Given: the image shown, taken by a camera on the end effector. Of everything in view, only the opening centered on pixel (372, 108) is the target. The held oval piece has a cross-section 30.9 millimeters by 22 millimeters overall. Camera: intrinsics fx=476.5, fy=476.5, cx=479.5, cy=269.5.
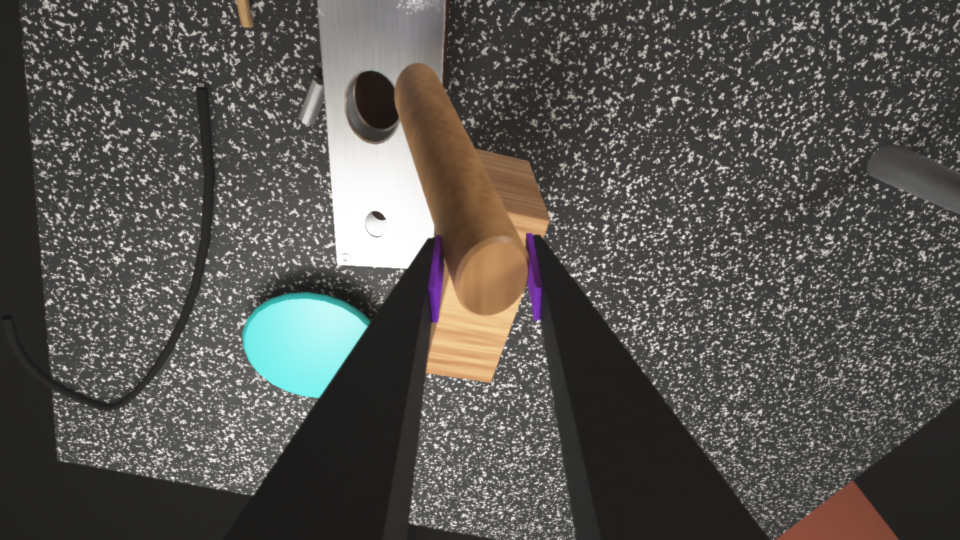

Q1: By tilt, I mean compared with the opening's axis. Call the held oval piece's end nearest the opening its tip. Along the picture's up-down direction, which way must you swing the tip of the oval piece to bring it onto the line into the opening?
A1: Downward
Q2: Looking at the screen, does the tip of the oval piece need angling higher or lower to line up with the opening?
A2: Lower
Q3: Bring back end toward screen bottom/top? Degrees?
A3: Toward screen top, 11.9°
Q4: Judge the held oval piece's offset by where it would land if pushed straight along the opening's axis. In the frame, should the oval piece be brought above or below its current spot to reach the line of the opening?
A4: Below
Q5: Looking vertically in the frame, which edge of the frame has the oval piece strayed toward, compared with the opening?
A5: The top edge
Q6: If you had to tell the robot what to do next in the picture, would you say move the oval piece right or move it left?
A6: I'd say move it left.
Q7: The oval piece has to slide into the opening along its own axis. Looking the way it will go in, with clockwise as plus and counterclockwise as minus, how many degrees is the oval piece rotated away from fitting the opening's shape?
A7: -6.8°
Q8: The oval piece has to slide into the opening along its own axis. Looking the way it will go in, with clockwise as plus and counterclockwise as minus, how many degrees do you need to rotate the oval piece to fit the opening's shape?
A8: +6.8°
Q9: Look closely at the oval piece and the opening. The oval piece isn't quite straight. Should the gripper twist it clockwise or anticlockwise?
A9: clockwise
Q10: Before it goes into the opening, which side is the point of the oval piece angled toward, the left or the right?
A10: It's angled toward the left.
